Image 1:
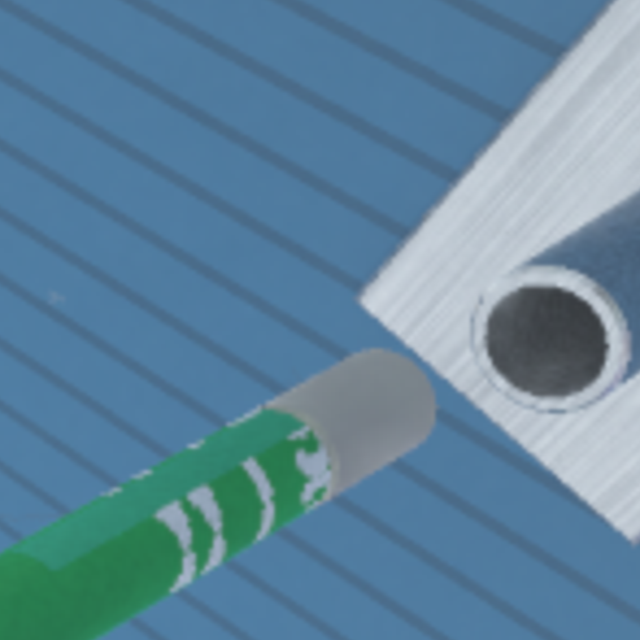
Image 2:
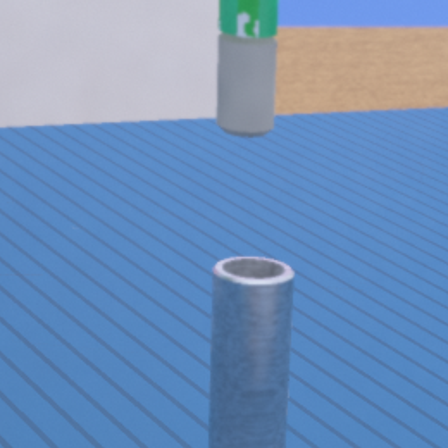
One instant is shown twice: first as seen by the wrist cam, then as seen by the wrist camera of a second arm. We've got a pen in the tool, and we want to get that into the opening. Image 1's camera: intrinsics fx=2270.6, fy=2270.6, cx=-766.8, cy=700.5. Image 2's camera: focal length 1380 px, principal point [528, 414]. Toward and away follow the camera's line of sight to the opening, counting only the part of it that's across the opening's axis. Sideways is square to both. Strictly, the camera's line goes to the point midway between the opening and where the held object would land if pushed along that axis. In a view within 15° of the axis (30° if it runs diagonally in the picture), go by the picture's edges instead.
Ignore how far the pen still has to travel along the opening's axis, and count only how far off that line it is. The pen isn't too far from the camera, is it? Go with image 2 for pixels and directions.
No, it isn't.
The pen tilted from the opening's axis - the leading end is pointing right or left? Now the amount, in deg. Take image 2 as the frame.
0°
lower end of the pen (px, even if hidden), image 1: [390, 397]
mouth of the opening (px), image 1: [545, 341]
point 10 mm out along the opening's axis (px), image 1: [475, 388]
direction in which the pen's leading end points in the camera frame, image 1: [0.80, -0.39, 0.45]
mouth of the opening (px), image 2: [253, 268]
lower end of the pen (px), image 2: [245, 131]
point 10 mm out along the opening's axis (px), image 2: [256, 204]
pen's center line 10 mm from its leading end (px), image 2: [247, 60]
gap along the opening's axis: 21.4 mm
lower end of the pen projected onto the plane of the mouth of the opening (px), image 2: [240, 274]
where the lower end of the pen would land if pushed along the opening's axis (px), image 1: [544, 296]
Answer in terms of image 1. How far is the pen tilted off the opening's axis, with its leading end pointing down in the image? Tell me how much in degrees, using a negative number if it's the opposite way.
+2
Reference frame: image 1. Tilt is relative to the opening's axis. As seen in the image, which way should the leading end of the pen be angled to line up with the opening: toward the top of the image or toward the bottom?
top
